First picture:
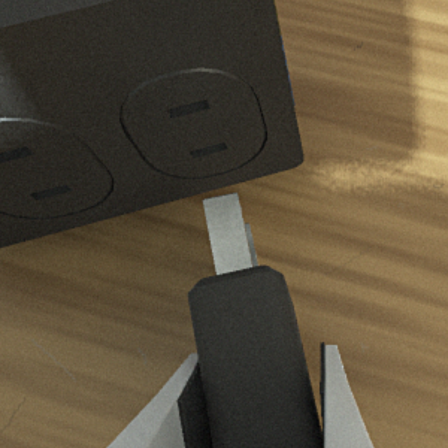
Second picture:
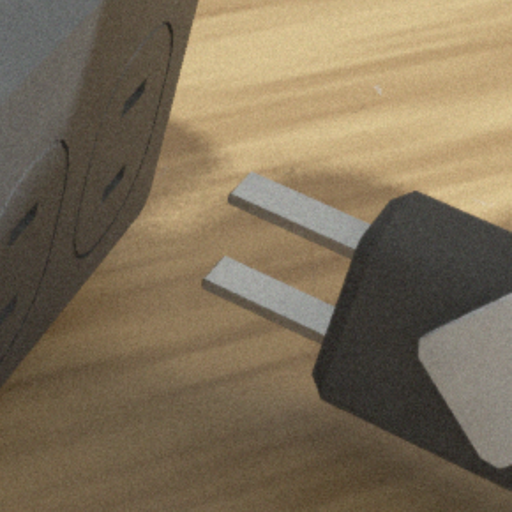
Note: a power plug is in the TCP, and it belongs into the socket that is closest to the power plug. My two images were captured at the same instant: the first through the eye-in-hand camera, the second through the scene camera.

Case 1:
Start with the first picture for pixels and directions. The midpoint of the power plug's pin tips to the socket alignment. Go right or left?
Left
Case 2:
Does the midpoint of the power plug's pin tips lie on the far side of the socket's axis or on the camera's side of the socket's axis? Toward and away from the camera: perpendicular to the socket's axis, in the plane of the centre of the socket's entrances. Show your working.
The first picture: tip at (227, 212), socket at (199, 131)
The second picture: tip at (223, 229), socket at (123, 141)
Let g be the gap along the axis, d the offset away from the first picture's camera, and s the offset to the right in the first picture
s ≈ 1.4 mm
In the first picture it looks 15.4 mm out along the axis: 0.79 g + 0.62 d = 15.4
In the second picture it looks 5.3 mm across the axis (down is positive): 0.9 d - 0.44 s = 5.3
Solving: g = 14.3 mm, d = 6.6 mm
=> Far side
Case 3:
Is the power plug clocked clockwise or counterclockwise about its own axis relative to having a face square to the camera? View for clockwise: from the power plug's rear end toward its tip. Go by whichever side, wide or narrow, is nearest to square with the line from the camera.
Counterclockwise
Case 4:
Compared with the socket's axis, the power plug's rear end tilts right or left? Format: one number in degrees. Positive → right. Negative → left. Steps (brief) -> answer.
Tip at (227, 212)
30 mm back along its center line: (257, 360)
If it were straight, that would be at (265, 357)
The difference has a component of 8.1 px left
At about 5.69 px/mm, that's 8.1 / 5.69 = 1.4 mm
Its rear end leans asin(1.4 / 30) = 3° that way, so its tip points right
=> -3
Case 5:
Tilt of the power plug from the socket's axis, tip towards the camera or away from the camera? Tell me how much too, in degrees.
1° towards
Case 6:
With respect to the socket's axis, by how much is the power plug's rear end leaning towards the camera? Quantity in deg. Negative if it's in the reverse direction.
-1
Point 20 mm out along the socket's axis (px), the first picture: (222, 222)
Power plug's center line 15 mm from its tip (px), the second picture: (339, 282)
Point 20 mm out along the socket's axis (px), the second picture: (279, 203)
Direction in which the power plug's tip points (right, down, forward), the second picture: [-0.83, -0.39, 0.39]
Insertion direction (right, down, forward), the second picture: [-0.86, -0.36, 0.37]
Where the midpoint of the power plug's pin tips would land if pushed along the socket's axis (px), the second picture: (114, 184)
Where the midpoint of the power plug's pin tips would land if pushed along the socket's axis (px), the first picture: (211, 150)
